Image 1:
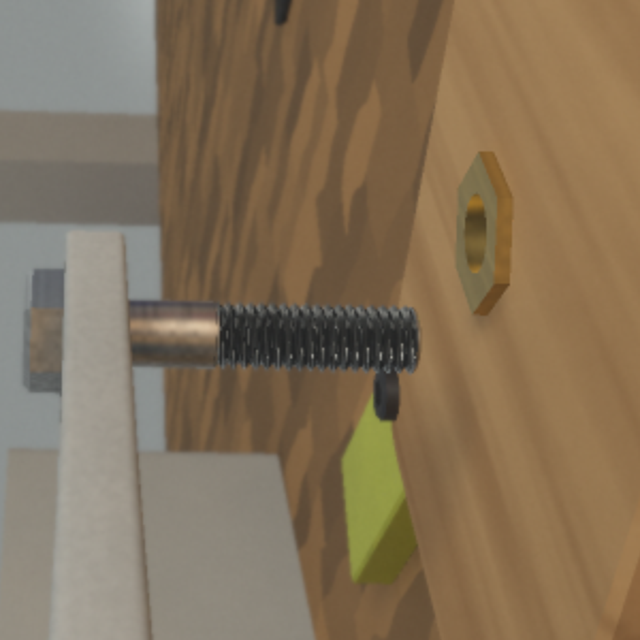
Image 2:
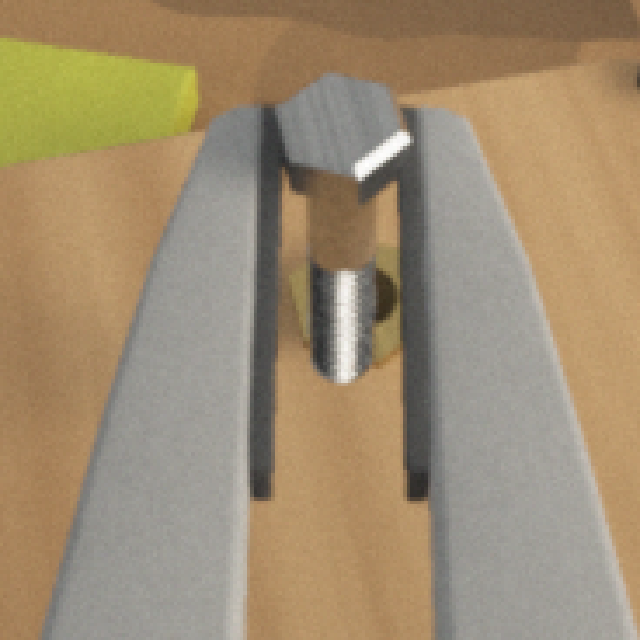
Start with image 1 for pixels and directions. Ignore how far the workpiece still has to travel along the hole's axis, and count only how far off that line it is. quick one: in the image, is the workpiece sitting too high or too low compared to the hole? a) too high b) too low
b
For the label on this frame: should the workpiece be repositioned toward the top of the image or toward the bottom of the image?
Top
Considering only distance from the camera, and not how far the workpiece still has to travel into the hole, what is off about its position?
It is too close to the camera
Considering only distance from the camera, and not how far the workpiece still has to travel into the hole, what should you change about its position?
Move it farther from the camera
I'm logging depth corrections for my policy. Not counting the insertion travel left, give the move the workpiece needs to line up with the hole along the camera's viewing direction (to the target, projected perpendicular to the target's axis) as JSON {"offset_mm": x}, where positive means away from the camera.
{"offset_mm": 5.4}
